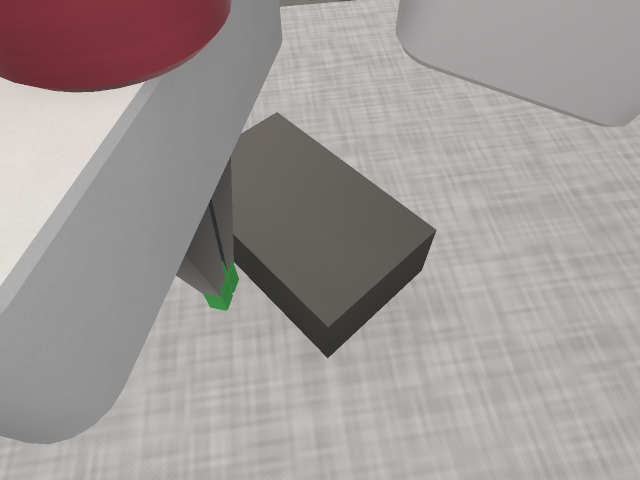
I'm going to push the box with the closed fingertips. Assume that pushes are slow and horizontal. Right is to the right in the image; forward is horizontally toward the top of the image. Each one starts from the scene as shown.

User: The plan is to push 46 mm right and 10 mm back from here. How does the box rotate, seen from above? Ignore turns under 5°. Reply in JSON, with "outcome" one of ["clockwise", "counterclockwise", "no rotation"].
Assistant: {"outcome": "counterclockwise"}

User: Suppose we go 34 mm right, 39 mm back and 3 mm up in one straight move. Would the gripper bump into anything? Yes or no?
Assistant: No

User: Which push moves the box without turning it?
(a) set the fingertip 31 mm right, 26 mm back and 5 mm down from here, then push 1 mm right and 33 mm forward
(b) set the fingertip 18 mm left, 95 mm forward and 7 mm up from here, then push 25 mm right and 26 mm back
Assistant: (b)

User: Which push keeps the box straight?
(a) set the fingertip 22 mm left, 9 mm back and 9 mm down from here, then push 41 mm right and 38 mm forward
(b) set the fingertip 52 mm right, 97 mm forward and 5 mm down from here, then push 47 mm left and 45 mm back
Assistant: (a)

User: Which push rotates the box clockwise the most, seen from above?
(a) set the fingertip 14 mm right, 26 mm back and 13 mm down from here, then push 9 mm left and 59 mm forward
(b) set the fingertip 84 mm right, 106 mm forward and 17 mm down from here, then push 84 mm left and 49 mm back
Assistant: (a)

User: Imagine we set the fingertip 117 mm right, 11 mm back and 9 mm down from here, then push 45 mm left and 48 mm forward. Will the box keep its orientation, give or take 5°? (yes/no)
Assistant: no
